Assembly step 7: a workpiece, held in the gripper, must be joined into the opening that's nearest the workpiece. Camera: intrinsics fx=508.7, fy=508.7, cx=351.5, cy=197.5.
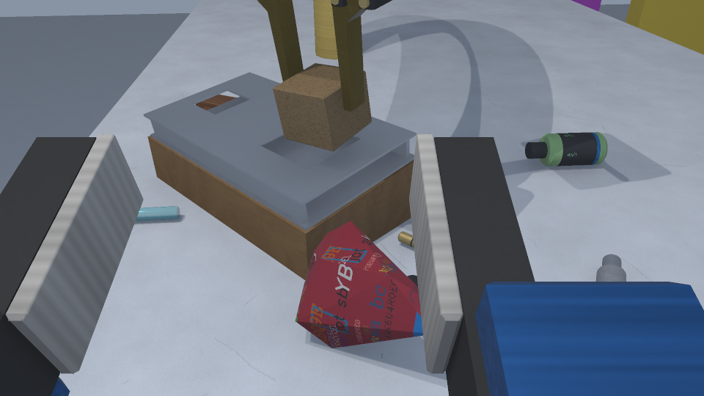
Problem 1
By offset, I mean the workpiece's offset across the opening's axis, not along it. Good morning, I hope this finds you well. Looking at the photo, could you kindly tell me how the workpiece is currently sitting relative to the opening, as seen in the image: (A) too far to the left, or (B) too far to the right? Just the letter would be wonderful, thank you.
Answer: B
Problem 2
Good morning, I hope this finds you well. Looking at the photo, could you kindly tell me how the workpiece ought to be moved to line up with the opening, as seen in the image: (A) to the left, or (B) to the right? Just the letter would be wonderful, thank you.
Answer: A
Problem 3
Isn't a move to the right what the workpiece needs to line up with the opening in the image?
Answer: No
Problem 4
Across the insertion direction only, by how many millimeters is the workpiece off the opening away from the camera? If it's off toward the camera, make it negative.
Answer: -14.8 mm
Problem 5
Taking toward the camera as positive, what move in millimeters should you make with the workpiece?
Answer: -14.8 mm
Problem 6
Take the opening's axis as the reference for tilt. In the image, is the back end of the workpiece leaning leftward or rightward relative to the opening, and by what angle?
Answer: Leftward, 4°
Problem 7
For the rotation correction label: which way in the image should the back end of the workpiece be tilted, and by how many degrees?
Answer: Right, 4°
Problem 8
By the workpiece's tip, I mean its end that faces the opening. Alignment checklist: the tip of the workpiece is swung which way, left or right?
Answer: right
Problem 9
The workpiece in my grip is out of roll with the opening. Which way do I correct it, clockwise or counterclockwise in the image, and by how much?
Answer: Clockwise, by 7°.
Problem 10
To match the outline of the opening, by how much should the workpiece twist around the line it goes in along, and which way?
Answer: Clockwise, 7°.
